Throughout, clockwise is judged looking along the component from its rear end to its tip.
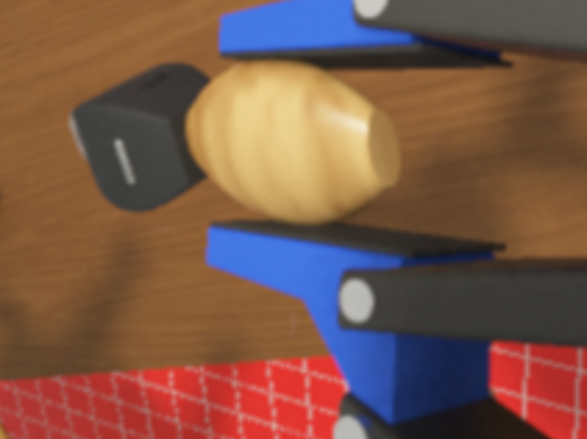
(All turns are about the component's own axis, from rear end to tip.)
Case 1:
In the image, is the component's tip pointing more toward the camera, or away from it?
away

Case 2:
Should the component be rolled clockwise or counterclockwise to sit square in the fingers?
clockwise
